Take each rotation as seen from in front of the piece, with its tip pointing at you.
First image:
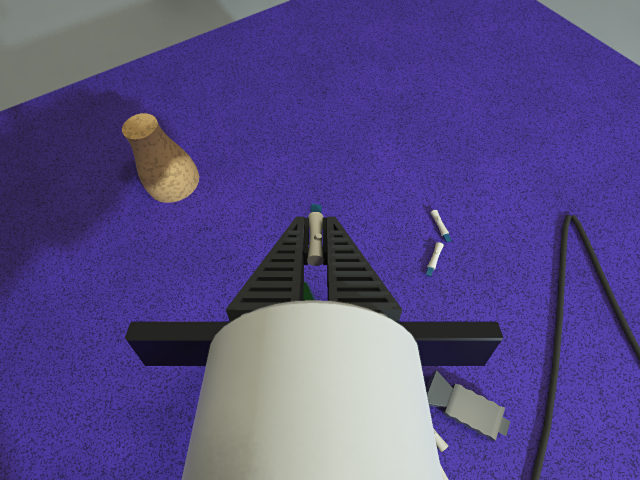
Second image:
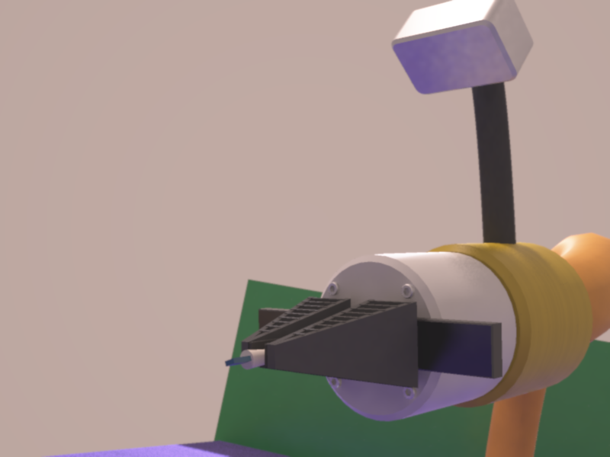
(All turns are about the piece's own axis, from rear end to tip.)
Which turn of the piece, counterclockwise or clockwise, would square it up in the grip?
Clockwise
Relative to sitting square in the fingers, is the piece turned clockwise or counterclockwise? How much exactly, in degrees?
18° counterclockwise
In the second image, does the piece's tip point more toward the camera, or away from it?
Toward
